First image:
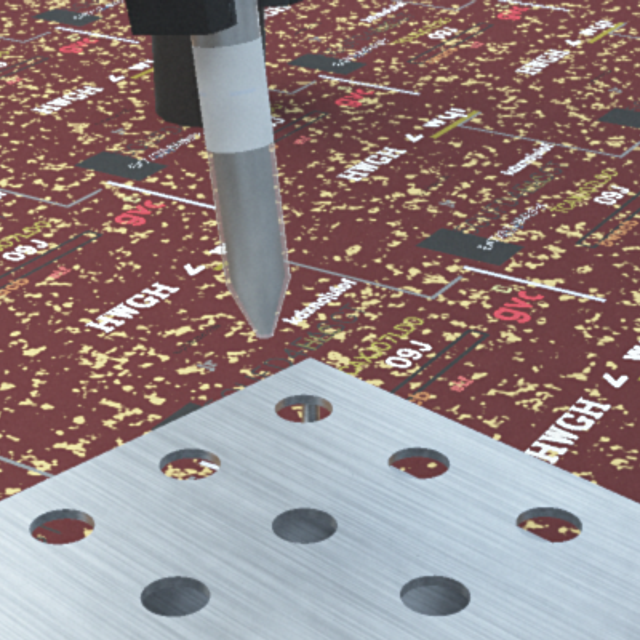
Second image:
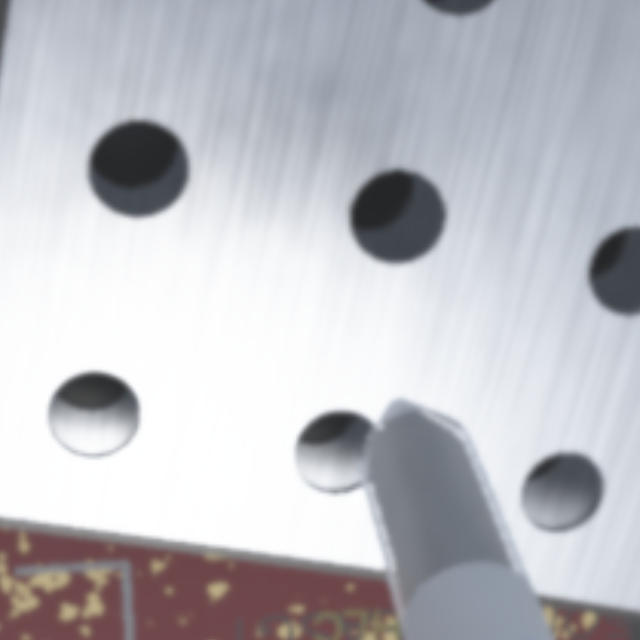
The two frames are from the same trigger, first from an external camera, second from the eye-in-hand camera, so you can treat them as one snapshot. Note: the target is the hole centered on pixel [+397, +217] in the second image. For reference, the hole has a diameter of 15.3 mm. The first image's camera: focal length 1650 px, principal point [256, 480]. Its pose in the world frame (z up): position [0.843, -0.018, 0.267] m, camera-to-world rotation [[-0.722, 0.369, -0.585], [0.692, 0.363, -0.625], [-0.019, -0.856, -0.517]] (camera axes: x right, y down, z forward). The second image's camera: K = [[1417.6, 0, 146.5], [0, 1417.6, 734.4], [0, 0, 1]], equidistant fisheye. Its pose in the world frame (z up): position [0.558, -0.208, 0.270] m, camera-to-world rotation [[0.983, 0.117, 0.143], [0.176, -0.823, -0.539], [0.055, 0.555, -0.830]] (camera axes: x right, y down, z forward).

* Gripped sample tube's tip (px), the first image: [265, 335]
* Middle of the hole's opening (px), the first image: [304, 525]
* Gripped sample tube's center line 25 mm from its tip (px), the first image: [251, 229]
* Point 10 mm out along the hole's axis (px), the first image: [304, 488]
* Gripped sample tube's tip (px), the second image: [398, 409]
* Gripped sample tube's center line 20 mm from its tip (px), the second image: [428, 492]
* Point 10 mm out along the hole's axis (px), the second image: [412, 232]
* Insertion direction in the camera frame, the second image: [-0.05, -0.56, 0.83]
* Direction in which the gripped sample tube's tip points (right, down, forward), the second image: [-0.03, -0.67, 0.74]
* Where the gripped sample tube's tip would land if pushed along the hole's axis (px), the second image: [341, 316]
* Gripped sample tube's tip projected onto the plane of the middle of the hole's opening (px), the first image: [267, 490]

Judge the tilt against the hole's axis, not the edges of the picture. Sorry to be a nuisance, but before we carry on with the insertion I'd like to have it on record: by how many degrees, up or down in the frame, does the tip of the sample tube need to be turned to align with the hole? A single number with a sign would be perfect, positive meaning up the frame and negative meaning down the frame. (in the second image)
-9°

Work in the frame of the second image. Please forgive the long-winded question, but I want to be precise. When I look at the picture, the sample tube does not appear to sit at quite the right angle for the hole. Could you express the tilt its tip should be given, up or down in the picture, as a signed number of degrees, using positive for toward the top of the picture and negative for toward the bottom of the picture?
-9°

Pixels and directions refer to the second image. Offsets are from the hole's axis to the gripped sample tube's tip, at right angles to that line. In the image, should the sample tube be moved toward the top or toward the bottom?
Top

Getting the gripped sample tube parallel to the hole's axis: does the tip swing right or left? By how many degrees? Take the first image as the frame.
6° left

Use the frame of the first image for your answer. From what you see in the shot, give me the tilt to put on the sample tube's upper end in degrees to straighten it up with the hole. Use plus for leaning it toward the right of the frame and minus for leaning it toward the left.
6°

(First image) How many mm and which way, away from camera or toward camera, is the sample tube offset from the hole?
15.8 mm away from the camera.

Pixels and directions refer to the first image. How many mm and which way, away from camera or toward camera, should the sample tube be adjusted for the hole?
15.8 mm toward the camera.
